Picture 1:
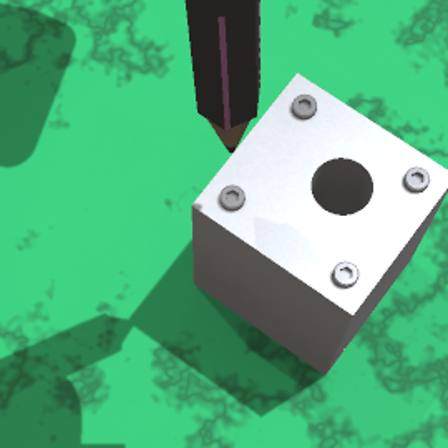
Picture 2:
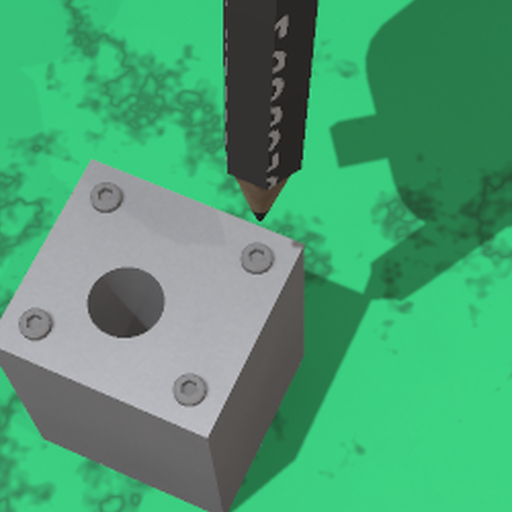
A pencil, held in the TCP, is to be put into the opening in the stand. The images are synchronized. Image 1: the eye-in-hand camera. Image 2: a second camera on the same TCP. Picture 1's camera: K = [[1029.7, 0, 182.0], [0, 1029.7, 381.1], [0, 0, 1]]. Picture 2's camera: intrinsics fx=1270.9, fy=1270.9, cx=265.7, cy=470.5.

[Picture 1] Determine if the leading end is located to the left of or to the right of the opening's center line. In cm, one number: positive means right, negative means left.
-2.1

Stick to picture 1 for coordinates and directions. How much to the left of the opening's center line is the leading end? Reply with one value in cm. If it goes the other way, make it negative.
2.1

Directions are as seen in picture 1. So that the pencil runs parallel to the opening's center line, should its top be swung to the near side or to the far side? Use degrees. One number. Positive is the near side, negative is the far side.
0

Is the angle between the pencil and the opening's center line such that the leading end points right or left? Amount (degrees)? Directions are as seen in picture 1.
right, 3°

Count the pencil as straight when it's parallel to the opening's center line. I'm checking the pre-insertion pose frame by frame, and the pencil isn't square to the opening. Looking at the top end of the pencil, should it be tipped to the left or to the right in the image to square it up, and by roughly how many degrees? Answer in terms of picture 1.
To the right, about 3°

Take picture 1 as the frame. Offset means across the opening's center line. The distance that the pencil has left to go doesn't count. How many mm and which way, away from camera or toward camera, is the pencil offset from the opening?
5 mm toward the camera.

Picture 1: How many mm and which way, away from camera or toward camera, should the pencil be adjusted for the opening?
5 mm away from the camera.

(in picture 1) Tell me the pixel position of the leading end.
[231, 150]

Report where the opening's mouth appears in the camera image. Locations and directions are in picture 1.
[342, 186]

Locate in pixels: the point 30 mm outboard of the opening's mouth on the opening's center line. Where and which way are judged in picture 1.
[366, 106]

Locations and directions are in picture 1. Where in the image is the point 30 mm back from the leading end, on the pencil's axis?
[226, 53]

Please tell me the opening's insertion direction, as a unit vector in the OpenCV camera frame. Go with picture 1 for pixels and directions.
[0.02, 0.25, 0.97]

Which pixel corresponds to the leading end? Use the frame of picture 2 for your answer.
[259, 217]

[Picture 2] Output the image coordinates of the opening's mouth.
[126, 302]

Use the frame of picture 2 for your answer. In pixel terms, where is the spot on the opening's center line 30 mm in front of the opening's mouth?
[95, 202]

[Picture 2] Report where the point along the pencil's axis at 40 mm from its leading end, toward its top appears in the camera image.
[267, 39]

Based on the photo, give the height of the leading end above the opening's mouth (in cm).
1.6 cm

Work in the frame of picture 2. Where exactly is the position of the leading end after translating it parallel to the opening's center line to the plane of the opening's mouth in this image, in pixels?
[263, 270]

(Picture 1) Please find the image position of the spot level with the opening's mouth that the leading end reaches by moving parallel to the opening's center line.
[229, 190]

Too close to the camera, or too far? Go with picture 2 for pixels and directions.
Too far.

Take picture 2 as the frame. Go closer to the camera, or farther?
Closer.
